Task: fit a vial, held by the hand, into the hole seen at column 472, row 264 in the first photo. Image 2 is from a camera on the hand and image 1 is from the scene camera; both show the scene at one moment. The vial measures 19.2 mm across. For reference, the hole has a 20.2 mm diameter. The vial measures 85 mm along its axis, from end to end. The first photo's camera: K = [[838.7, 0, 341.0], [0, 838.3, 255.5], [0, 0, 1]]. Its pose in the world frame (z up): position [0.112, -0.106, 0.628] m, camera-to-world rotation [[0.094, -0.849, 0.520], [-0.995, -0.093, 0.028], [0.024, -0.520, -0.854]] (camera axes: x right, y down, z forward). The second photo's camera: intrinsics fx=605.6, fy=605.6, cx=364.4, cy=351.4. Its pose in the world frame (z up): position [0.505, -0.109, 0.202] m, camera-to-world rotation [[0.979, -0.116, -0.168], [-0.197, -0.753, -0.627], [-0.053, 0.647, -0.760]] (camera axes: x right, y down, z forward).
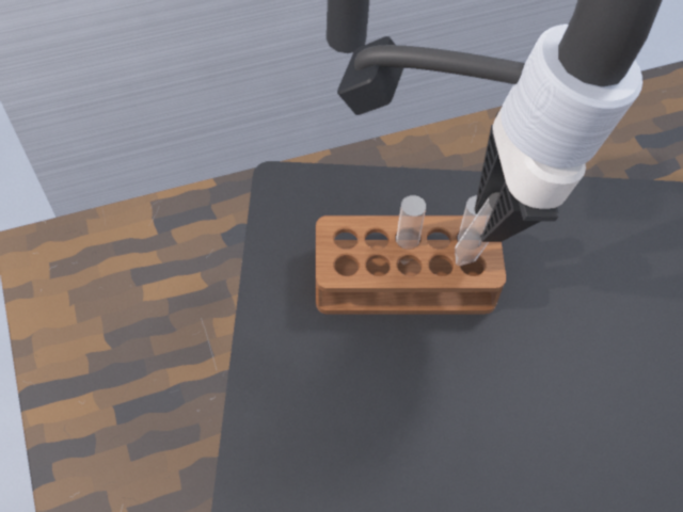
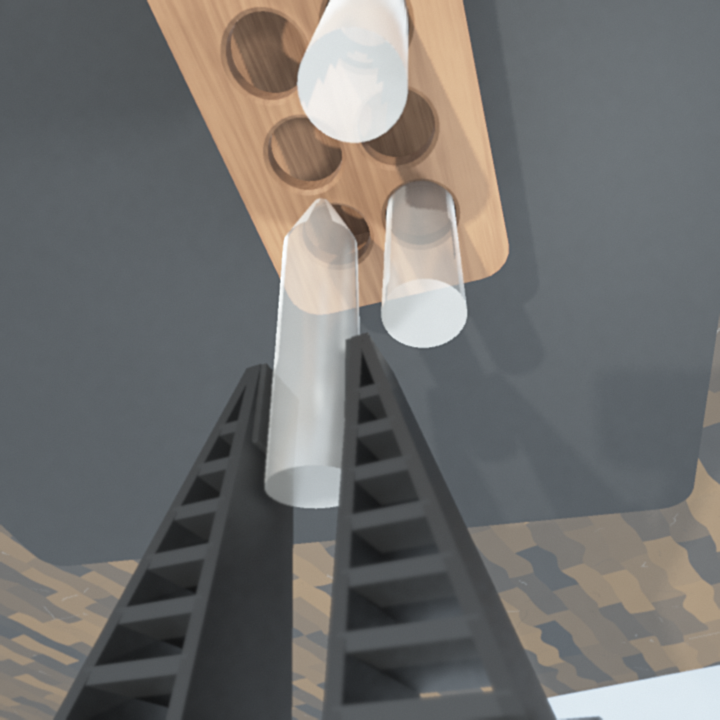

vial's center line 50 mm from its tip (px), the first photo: (482, 229)
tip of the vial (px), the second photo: (321, 205)
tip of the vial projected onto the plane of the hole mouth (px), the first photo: (458, 264)
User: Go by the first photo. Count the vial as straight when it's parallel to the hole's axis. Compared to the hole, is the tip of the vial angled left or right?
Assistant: Left.
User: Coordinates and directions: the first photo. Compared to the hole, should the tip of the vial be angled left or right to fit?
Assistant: Right.
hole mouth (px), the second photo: (336, 237)
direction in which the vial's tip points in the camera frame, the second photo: [-0.03, -0.79, 0.61]
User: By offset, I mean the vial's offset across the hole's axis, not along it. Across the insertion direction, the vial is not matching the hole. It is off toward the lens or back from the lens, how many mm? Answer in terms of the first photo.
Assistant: Toward the lens, 3.8 mm.
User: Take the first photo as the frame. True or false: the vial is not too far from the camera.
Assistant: True
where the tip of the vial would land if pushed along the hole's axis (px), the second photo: (322, 202)
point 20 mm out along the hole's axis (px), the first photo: (476, 251)
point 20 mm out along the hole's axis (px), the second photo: (329, 275)
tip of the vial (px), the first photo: (458, 263)
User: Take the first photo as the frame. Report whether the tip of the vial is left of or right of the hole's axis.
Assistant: left
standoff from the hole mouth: 2.1 mm
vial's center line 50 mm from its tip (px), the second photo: (318, 345)
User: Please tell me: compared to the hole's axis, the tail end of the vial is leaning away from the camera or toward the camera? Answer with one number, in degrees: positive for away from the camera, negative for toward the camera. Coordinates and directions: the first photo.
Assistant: 5
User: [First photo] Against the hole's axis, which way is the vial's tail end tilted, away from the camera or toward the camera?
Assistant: away
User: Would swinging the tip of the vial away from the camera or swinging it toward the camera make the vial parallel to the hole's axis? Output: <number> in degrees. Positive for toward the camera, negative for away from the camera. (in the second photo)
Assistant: -11
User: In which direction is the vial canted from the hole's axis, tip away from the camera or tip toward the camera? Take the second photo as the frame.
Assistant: toward
